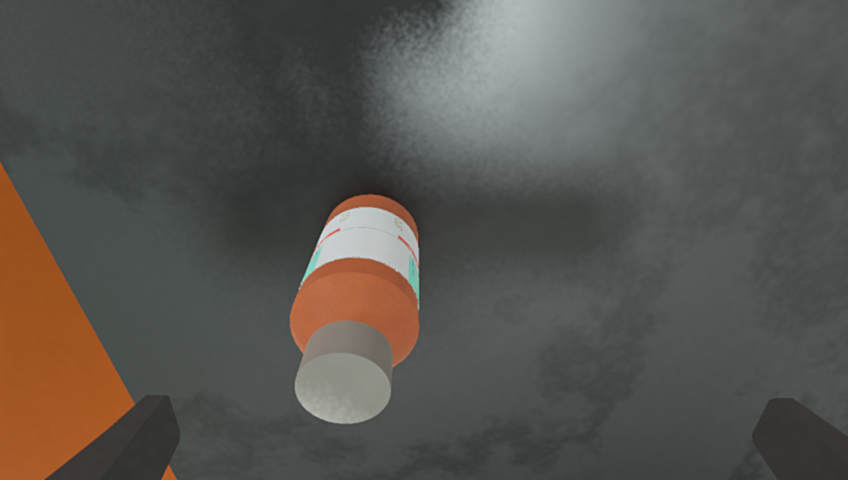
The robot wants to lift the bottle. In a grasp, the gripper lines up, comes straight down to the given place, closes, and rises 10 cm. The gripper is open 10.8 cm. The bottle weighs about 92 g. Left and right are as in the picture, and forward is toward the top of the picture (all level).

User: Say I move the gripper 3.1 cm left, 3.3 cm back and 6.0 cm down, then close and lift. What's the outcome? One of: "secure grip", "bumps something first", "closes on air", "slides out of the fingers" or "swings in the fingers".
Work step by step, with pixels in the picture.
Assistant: Open fingertips: [189, 343] and [516, 345]
Their height above the table: 7.8 cm
Way in: clear.
The fingers overlap it by 2.0 cm from their tips.
Width at the pads: 3.2 cm
Once gripped, the pads press on it about 35° from head-on.
Weight: about 92 g
Center of mass: [362, 286], 0.0 cm horizontally from the middle of where it's gripped
The pads can hold that.
Answer: secure grip

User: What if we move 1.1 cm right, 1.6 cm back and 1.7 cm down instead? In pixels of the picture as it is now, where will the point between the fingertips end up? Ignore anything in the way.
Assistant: [506, 405]

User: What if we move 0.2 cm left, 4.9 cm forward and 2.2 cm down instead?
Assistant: [461, 120]

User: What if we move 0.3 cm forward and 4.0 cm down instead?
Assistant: [456, 285]

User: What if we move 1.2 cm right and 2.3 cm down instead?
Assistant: [515, 335]
